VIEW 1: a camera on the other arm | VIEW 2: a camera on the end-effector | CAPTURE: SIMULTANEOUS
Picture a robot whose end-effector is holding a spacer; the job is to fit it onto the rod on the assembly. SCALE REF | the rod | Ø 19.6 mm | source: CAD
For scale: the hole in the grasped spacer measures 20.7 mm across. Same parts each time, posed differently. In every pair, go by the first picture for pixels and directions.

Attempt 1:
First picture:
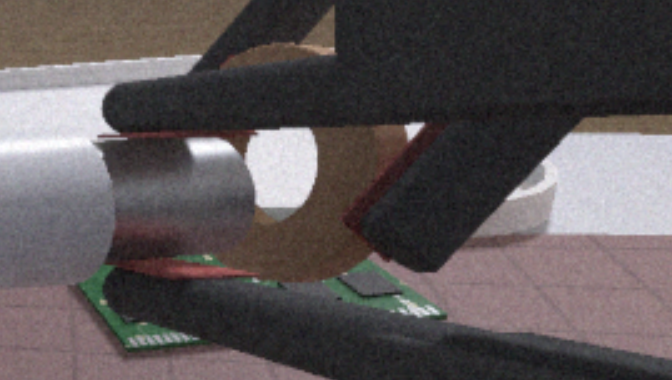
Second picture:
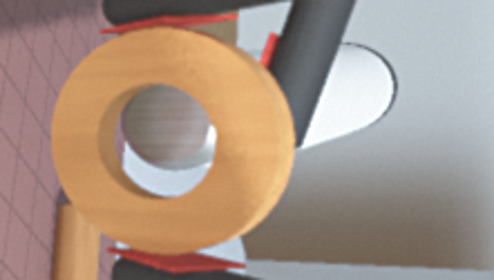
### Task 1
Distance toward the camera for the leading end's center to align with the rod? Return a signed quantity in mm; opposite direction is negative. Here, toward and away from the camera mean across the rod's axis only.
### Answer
1

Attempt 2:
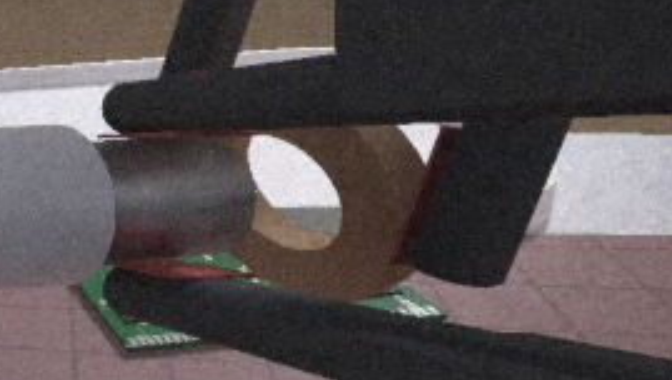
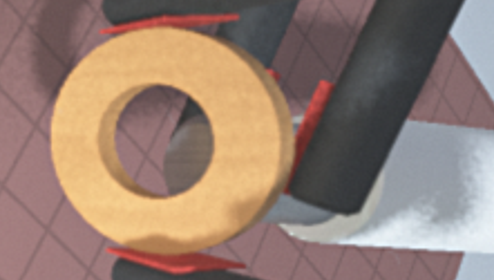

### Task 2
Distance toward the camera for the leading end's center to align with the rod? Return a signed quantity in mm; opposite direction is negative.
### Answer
-4

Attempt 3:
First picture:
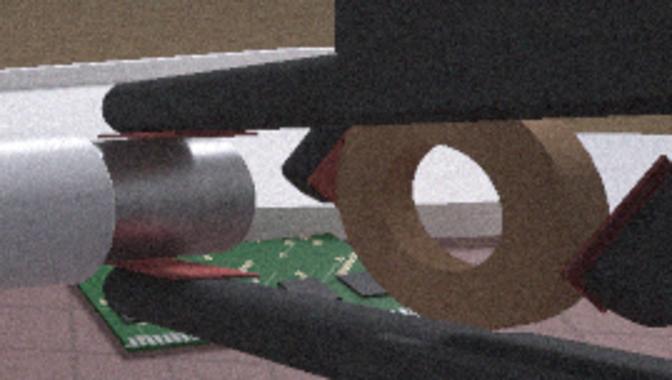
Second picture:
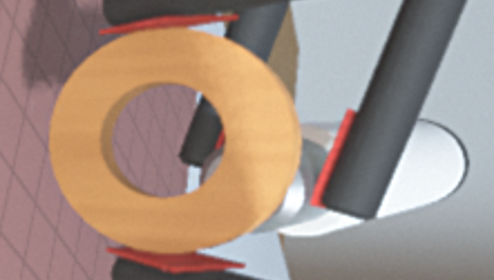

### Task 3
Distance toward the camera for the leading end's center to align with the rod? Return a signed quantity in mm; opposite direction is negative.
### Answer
-9

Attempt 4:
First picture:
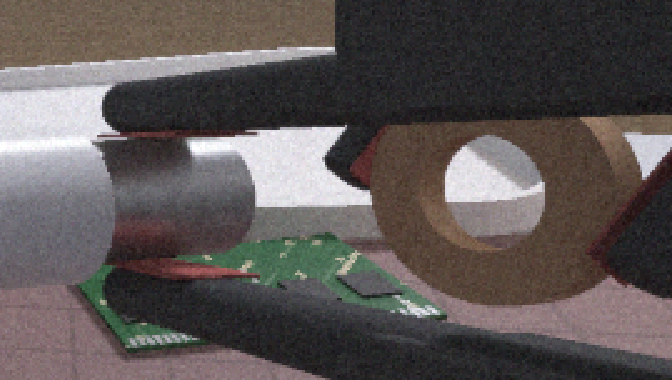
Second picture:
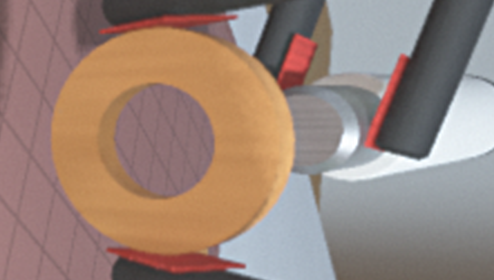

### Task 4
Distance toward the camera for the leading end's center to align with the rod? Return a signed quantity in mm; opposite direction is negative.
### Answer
1

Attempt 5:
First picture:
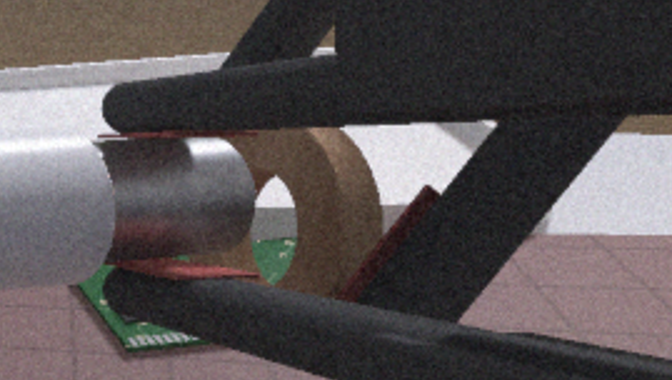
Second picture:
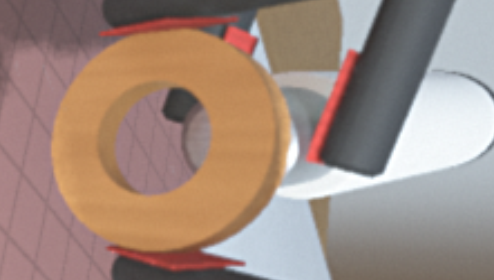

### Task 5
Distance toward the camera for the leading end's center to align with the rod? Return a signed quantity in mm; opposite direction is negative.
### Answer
3
